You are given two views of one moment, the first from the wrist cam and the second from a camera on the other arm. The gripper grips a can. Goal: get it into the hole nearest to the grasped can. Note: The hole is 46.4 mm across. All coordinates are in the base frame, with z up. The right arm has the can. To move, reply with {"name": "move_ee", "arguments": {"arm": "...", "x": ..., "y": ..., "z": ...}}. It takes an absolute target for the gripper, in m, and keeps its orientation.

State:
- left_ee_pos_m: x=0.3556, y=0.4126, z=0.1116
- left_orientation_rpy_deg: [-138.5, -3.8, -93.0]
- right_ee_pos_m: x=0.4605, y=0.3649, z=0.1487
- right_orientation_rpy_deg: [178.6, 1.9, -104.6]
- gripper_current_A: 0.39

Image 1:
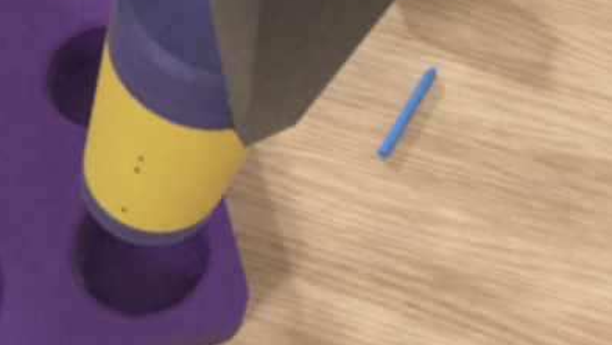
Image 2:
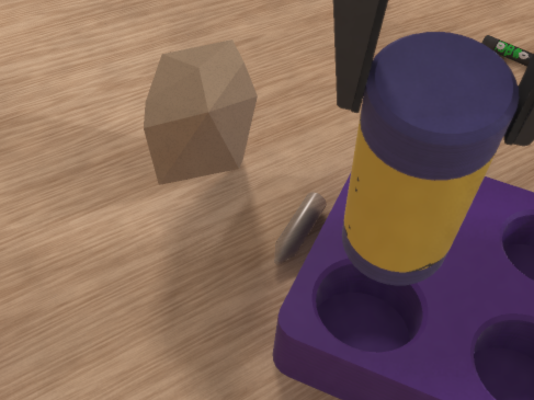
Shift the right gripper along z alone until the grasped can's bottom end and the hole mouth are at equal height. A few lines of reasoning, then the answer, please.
Now at x=0.4605, y=0.3649, z=0.1487
Move by x=0.0000, y=0.0000, z=-0.0485
x: 0.4605 + 0.0000 = 0.4605
y: 0.3649 + 0.0000 = 0.3649
z: 0.1487 - 0.0485 = 0.1002
Answer: {"name": "move_ee", "arguments": {"arm": "right", "x": 0.4605, "y": 0.3649, "z": 0.1002}}
